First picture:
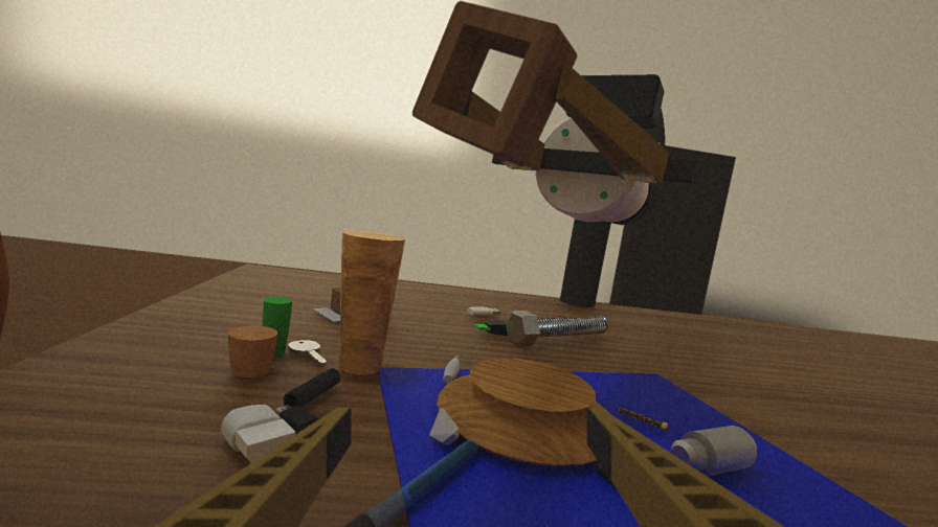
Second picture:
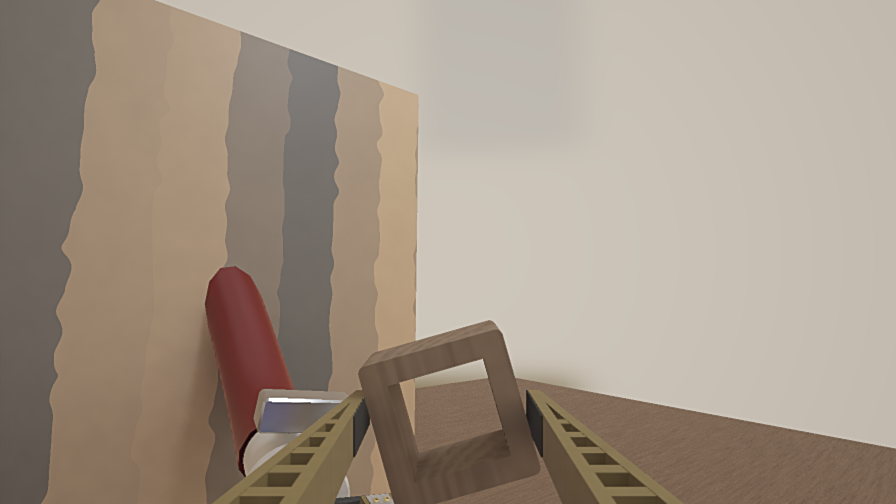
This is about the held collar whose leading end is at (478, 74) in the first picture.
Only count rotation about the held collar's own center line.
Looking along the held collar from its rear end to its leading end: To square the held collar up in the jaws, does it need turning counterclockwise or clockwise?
Clockwise
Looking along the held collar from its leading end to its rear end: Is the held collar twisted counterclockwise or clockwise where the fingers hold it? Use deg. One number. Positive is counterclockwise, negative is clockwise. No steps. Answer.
-16
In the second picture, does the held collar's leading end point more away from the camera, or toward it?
Away
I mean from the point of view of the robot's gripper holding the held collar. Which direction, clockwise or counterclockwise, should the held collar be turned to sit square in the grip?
Clockwise
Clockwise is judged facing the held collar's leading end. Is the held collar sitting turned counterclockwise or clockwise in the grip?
Clockwise
